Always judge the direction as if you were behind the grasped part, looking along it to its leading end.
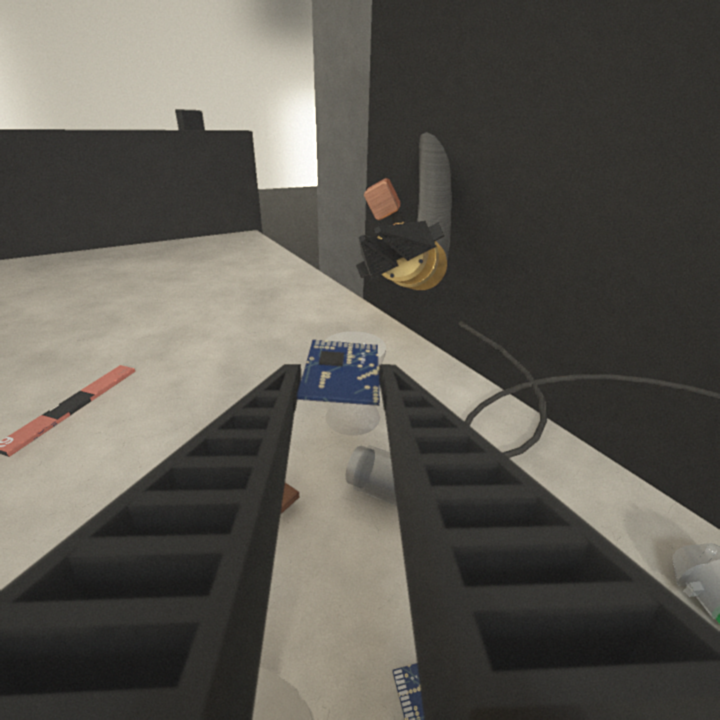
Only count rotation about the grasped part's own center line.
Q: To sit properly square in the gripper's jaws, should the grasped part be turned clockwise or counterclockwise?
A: Counterclockwise
